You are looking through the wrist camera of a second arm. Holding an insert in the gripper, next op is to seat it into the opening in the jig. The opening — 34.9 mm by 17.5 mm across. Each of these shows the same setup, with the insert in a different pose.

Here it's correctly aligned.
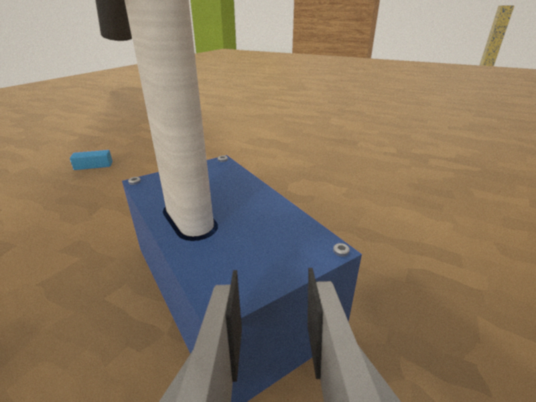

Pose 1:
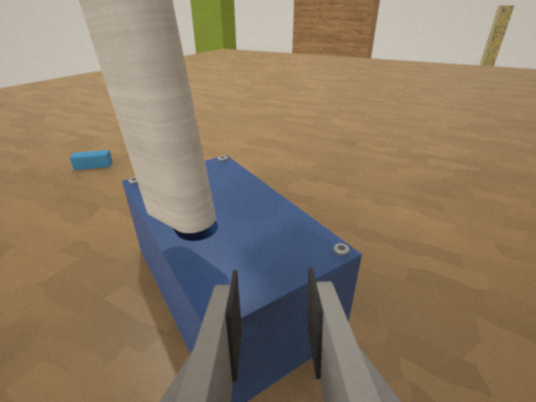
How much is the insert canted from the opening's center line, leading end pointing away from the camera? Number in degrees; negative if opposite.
-3

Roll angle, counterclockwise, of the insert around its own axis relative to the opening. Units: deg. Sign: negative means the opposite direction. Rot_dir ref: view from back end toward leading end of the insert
16

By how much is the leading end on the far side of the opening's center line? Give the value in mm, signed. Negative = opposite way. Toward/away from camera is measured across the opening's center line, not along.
-21
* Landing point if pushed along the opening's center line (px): [186, 249]
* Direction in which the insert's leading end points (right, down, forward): [0.08, 0.87, 0.49]
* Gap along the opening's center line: 17 mm
